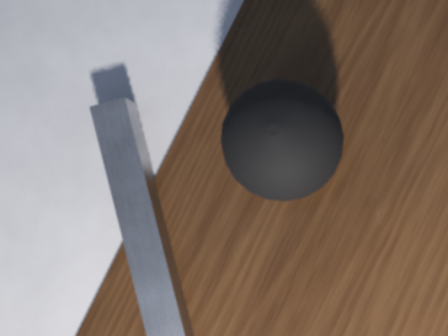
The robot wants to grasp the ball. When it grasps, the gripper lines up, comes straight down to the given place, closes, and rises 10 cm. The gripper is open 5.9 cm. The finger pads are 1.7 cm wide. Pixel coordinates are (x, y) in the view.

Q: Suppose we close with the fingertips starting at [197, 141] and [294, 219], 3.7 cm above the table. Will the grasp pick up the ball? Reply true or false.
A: false
